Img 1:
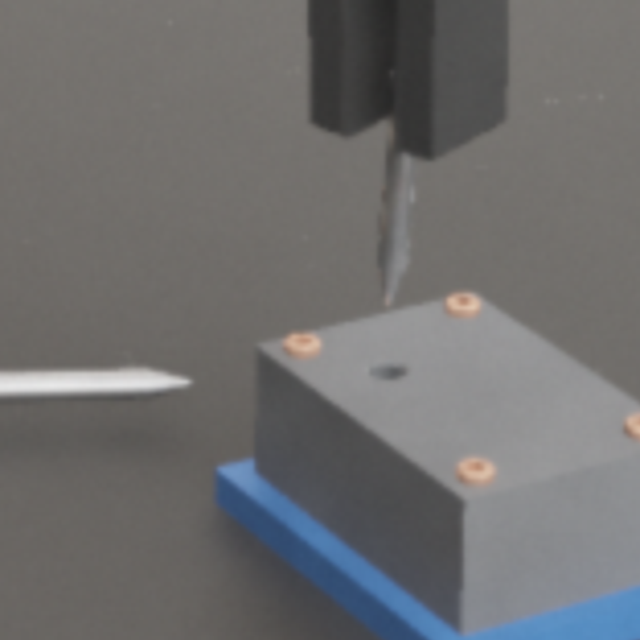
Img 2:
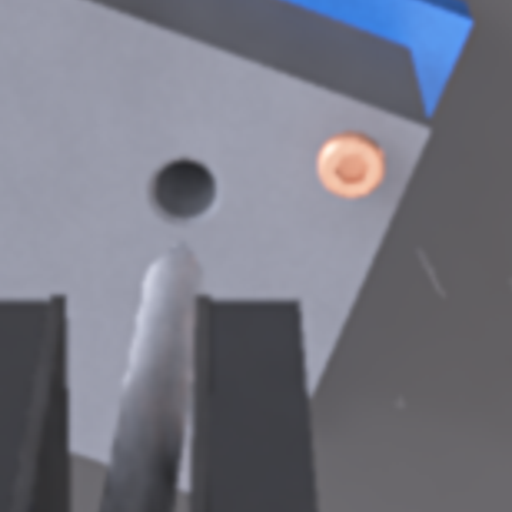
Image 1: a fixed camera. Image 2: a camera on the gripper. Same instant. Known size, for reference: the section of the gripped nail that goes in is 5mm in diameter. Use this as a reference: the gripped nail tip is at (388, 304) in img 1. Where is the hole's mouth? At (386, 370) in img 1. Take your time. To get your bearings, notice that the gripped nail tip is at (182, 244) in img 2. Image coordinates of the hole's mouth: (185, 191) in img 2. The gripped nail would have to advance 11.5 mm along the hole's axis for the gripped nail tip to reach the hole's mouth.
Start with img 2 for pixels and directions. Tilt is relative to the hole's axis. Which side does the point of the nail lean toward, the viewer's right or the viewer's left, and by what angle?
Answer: The viewer's right, 3°
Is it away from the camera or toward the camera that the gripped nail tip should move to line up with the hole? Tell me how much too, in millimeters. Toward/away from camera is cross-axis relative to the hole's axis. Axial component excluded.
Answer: 0 mm
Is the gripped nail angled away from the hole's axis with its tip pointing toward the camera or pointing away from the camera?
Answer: Toward
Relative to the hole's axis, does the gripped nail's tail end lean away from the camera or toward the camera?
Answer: Away
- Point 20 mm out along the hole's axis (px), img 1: (388, 255)
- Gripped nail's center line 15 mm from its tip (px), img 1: (395, 218)
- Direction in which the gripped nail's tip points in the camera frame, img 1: [-0.05, 0.93, 0.36]
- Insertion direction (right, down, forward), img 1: [0.01, 0.94, 0.35]
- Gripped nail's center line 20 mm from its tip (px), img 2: (163, 356)
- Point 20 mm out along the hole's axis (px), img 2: (180, 284)
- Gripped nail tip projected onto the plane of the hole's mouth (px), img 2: (185, 192)
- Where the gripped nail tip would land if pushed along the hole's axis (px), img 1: (387, 369)
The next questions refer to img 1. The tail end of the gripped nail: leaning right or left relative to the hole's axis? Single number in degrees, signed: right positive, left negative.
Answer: 4
